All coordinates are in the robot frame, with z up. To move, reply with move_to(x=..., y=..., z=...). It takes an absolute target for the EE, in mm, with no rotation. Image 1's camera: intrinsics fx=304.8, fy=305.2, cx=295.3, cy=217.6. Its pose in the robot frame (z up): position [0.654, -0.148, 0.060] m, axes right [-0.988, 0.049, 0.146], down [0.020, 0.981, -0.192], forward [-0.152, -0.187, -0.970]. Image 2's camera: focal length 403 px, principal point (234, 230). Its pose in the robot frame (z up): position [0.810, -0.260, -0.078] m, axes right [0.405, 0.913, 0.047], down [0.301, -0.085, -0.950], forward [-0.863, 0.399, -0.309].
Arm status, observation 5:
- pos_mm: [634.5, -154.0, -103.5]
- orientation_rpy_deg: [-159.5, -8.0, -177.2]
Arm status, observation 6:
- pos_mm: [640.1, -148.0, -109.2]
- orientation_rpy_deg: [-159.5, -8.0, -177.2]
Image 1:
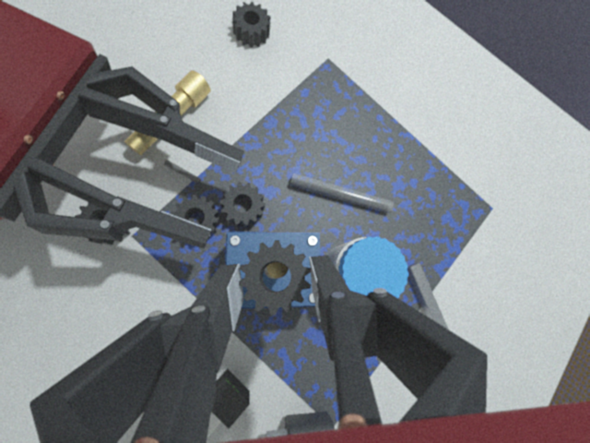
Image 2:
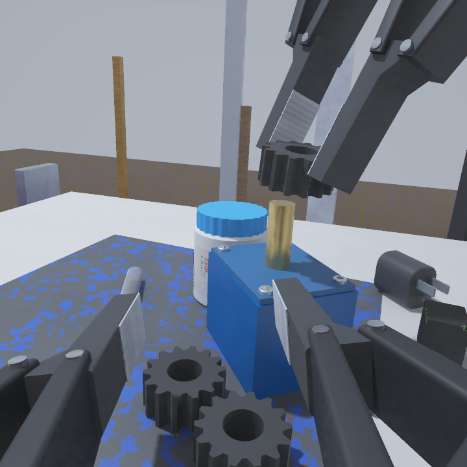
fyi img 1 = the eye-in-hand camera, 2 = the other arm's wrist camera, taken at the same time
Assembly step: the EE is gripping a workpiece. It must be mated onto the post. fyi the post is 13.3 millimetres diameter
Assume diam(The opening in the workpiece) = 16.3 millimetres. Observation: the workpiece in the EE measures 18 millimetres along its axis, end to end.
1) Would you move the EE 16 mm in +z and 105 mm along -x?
move_to(x=535.1, y=-148.0, z=-93.2)
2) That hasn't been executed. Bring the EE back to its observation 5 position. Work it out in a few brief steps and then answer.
Now at [640.1, -148.0, -109.2]
Move by [-5.6, -6.0, 5.7]
x: 640.1 - 5.6 = 634.5
y: -148.0 - 6.0 = -154.0
z: -109.2 + 5.7 = -103.5
So: move_to(x=634.5, y=-154.0, z=-103.5)
